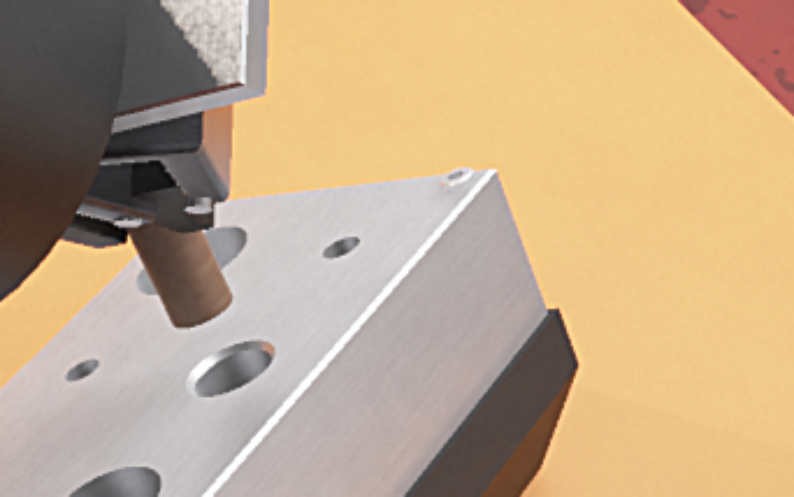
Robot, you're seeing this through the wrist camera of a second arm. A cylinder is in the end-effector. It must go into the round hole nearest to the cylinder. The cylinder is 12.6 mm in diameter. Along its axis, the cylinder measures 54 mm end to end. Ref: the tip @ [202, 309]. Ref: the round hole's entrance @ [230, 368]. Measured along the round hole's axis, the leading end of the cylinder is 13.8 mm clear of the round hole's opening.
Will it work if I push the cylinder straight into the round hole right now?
Yes. It's lined up and straight, so guide it straight in.
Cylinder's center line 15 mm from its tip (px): [170, 242]
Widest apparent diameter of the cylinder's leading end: 67 px
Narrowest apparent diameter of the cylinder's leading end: 26 px
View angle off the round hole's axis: 64 degrees
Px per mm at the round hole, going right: 5.2
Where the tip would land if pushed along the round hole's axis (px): [230, 368]
